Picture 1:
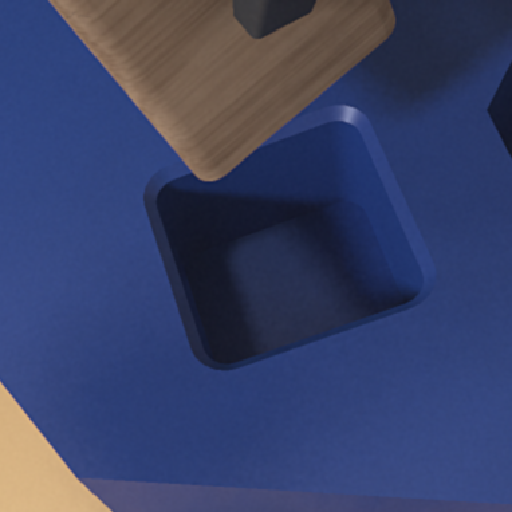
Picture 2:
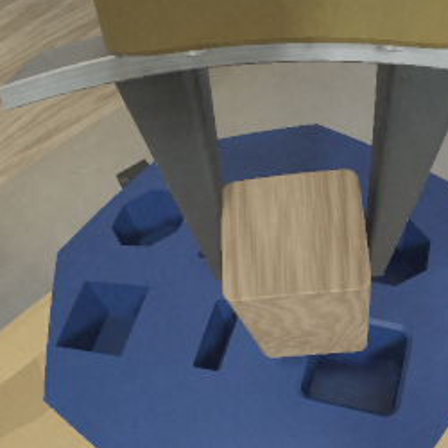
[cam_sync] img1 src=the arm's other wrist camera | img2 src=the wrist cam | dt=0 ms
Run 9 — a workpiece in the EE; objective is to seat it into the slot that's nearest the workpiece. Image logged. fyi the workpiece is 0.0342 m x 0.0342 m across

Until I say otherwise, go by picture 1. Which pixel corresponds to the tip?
(237, 37)
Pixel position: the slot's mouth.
(282, 232)
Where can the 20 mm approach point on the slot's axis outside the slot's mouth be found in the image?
(267, 168)
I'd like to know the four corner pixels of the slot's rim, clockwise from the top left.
(148, 182), (351, 107), (432, 289), (208, 367)
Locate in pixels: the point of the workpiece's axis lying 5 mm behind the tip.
(225, 17)
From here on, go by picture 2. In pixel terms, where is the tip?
(312, 305)
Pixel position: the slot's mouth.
(355, 360)
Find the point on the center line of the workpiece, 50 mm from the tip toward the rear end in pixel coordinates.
(292, 233)
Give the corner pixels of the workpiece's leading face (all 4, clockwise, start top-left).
(259, 265), (358, 256), (367, 351), (263, 358)
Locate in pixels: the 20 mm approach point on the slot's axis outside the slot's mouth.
(358, 334)
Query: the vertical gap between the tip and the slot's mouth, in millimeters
30 mm
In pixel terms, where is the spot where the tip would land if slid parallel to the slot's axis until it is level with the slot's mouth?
(315, 346)
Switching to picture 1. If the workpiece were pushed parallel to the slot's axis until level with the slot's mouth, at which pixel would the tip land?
(262, 149)
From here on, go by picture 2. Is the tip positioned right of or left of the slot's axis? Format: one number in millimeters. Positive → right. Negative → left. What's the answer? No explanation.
-16
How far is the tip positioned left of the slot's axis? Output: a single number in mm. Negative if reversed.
+16
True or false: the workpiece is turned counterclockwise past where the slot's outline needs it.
True
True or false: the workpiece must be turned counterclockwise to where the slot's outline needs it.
False
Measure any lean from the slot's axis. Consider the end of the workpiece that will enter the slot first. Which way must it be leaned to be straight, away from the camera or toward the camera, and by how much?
Toward the camera, 12°
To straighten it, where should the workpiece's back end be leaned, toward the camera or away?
It should be leaned away from the camera.
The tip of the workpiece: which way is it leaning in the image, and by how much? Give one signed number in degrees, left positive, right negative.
-3°
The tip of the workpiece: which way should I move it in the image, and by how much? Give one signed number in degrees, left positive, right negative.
3°
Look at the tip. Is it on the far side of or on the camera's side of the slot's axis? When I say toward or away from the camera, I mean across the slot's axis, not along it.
far side
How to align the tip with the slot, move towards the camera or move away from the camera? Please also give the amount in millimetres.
towards, 5 mm
